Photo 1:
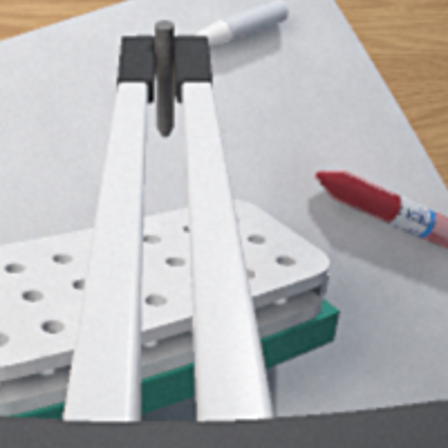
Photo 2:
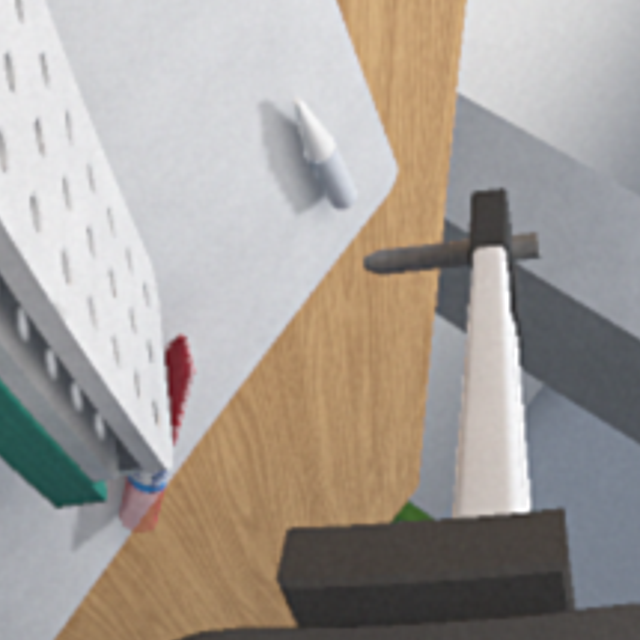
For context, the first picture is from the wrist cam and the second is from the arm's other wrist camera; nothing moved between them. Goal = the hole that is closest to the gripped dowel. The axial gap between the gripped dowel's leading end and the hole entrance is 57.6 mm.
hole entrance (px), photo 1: x=155, y=299
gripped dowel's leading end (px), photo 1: x=165, y=135
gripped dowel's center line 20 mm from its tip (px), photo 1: x=164, y=76
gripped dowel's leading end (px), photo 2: x=364, y=264
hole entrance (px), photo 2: x=93, y=312
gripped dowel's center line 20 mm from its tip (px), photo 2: x=460, y=253
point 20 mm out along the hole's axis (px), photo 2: x=185, y=296
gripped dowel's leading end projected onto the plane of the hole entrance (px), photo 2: x=94, y=312
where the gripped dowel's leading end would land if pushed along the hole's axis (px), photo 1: x=156, y=297
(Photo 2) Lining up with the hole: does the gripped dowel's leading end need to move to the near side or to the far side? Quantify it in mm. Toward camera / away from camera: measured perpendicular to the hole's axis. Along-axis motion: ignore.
0.8 mm to the near side
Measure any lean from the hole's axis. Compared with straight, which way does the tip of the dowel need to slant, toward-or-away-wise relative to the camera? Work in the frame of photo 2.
Toward the camera
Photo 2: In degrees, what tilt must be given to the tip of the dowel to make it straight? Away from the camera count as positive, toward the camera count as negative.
-14.2°
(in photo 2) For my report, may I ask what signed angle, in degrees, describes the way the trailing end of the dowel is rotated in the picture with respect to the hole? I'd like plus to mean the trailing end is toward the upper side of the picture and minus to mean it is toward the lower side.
-4.1°
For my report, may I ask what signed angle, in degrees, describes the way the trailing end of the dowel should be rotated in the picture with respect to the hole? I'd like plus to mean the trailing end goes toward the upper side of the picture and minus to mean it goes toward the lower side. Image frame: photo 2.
+4.1°
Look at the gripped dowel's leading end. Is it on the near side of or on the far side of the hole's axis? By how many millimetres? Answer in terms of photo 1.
0.7 mm to the far side
